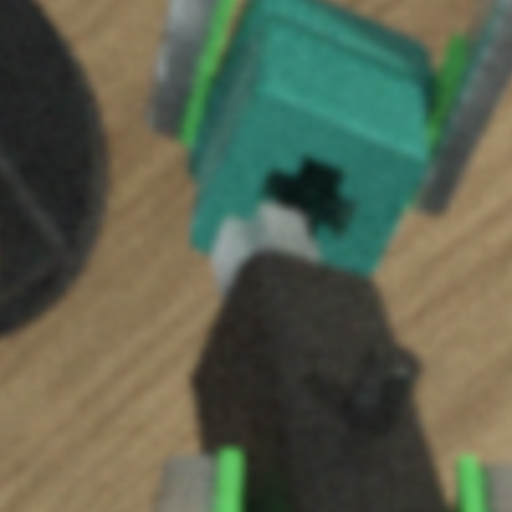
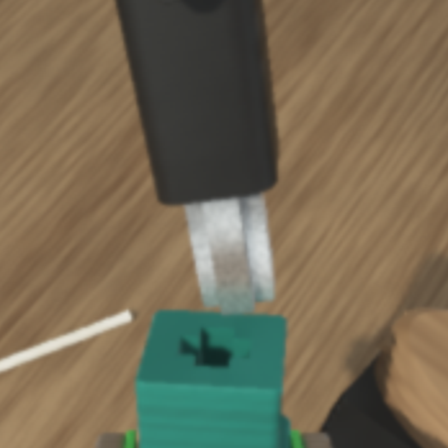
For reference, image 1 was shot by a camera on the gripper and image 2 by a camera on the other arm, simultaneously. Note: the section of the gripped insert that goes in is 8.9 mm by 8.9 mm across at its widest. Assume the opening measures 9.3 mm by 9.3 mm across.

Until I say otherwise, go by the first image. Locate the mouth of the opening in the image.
[306, 204]
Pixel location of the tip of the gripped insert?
[263, 246]
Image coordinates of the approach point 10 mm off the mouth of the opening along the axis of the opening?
[304, 251]
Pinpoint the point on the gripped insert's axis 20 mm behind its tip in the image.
[290, 364]
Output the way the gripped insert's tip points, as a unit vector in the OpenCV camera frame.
[-0.14, -0.64, 0.76]
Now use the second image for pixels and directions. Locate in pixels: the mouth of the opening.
[214, 346]
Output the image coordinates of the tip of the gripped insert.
[240, 296]
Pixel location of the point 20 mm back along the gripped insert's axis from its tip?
[215, 140]
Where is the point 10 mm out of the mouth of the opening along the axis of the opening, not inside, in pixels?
[214, 277]
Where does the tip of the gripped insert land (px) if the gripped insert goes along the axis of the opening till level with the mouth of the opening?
[239, 334]
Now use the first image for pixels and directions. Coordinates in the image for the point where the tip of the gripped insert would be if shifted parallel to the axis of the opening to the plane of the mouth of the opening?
[265, 220]
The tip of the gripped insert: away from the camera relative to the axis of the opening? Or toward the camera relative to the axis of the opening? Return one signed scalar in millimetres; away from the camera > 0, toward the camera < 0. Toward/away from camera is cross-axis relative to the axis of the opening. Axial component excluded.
+1.9
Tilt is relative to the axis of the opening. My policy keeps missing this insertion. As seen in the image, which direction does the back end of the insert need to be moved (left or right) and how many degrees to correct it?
Left, 9 degrees
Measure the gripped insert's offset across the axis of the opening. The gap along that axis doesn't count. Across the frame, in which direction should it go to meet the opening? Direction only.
right
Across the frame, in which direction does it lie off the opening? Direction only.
left
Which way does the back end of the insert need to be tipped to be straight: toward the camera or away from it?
The back end needs to be tipped toward the camera.
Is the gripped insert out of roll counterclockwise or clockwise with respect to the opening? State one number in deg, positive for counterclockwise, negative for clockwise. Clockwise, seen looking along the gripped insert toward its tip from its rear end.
+1
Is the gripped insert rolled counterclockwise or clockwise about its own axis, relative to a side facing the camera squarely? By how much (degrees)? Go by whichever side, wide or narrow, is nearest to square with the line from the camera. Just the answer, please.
33° clockwise
